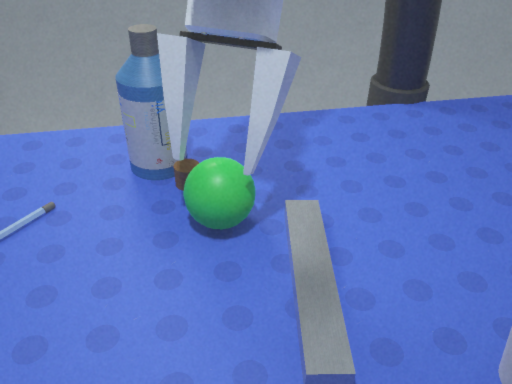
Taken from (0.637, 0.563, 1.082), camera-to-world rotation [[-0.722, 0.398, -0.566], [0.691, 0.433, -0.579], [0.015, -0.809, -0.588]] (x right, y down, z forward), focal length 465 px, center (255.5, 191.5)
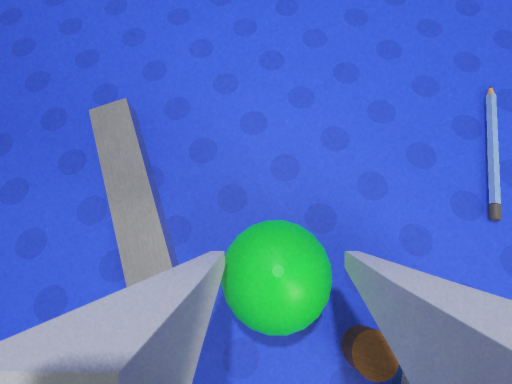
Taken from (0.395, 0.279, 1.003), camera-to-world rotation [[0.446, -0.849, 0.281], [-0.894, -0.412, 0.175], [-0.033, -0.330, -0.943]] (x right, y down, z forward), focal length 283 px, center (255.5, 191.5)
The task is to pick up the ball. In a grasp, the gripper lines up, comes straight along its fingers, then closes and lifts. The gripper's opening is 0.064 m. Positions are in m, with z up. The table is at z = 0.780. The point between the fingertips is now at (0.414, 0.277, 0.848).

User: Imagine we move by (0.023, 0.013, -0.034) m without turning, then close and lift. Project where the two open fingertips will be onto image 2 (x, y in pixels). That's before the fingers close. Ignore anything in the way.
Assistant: (230, 224) and (324, 224)

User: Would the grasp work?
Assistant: No

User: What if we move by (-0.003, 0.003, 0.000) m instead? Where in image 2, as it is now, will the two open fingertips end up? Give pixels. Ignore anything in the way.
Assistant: (216, 261) and (336, 261)

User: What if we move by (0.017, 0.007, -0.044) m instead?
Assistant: (235, 238) and (327, 238)

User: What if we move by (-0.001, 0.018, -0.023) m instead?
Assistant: (203, 250) and (305, 251)

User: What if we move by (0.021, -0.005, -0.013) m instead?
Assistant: (252, 232) and (360, 232)

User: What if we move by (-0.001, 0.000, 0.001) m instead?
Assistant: (223, 259) and (344, 259)

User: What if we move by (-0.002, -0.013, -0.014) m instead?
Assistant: (246, 274) and (358, 274)

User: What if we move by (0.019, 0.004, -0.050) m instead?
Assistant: (241, 239) and (329, 239)

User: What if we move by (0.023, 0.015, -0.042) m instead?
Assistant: (229, 226) and (319, 226)
